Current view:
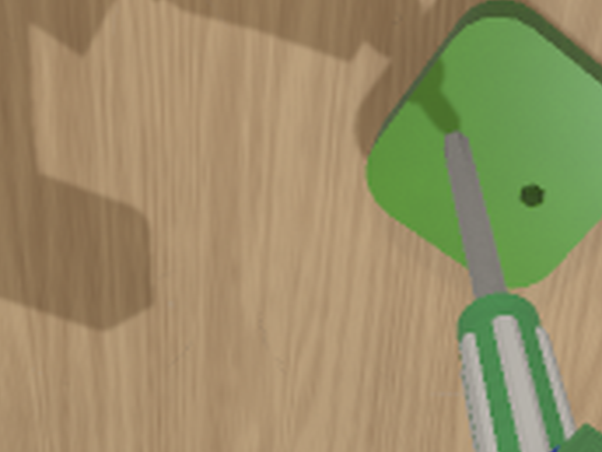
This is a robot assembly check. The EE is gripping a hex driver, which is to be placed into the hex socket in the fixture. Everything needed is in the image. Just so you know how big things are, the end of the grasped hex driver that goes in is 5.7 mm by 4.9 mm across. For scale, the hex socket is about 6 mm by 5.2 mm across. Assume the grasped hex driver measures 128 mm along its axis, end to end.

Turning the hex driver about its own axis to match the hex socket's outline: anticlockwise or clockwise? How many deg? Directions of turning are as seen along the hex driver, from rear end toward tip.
Can't tell exactly from this view: probably between 12° clockwise and 23° anticlockwise. I'd look again from closer, or from another side.

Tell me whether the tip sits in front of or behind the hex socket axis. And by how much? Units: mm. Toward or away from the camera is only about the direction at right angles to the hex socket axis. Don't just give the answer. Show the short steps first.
Tip at (455, 142), hex socket at (532, 195)
Gap along the axis ≈ 6.3 mm
Pushed straight in, it lands at (457, 131)
Its miss has a component of 53.2 px toward the viewer
Scale that way ≈ 4.26 px/mm
Offset = 53.2 / 4.26 = 12.5 mm
=> 12.5 mm in front

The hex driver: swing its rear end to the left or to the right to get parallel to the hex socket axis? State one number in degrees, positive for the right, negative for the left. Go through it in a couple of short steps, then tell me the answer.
Tip at (455, 142)
50 mm back along its center line: (485, 273)
If it were straight, that would be at (431, 247)
The difference has a component of 56.3 px to the right
At about 5.88 px/mm, that's 56.3 / 5.88 = 9.6 mm
Its rear end leans asin(9.6 / 50) = 11° that way, so its tip points to the left
=> -11

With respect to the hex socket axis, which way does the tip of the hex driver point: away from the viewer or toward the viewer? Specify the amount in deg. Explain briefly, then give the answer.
If it were straight, the hex driver would be seen about 21° from end-on
It's seen about 27° from end-on
Its rear end leans 27 - 21 = 6° away from the viewer, so its tip points toward the viewer
=> 6° toward
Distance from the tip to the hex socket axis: 21.9 mm
